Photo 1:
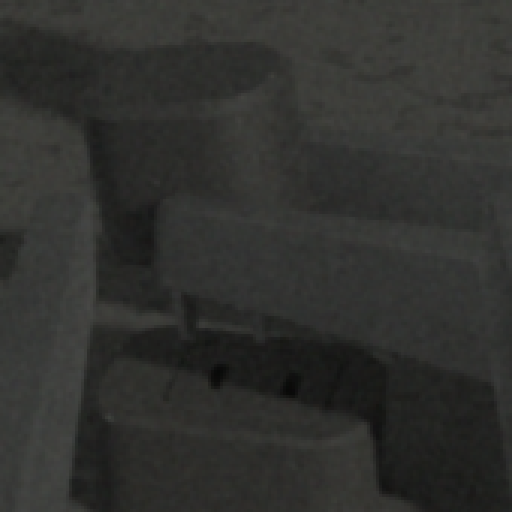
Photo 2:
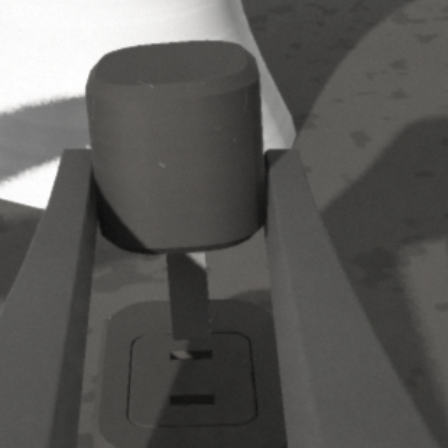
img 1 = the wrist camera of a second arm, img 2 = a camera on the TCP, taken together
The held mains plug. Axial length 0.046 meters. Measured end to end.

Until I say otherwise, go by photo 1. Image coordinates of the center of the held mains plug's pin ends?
(226, 332)
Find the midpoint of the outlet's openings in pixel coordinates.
(254, 380)
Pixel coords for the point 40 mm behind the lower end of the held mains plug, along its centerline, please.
(189, 107)
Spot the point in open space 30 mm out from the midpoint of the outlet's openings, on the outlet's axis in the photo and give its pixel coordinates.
(253, 215)
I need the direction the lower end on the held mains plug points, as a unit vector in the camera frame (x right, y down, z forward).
[0.13, 0.88, 0.46]
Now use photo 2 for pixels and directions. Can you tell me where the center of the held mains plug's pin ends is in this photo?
(191, 320)
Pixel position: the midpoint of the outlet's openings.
(191, 376)
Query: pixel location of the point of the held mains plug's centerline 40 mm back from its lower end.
(174, 96)
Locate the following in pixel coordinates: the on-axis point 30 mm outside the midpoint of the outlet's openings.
(186, 223)
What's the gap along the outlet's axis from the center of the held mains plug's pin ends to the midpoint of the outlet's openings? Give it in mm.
8.3 mm
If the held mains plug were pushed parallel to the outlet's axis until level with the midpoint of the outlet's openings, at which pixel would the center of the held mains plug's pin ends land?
(193, 360)
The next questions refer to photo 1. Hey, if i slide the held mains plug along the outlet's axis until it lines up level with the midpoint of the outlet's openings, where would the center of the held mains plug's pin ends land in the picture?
(227, 376)
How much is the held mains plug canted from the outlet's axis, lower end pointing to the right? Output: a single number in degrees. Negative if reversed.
7.4
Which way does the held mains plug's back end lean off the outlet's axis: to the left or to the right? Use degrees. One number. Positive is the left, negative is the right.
7.4
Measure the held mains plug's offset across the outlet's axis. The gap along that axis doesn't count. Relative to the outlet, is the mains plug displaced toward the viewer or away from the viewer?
Away from the viewer
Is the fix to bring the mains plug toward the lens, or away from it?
Toward the lens, 1.5 mm.
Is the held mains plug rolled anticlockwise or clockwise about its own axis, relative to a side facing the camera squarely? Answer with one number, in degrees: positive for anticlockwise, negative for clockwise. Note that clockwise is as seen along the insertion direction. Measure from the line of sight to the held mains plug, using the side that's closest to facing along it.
-19.2
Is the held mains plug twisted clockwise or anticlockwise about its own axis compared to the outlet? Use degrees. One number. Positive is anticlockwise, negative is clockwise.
0.0
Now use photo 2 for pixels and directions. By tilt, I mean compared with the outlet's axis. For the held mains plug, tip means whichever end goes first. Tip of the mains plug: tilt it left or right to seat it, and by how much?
Left by 2.5°
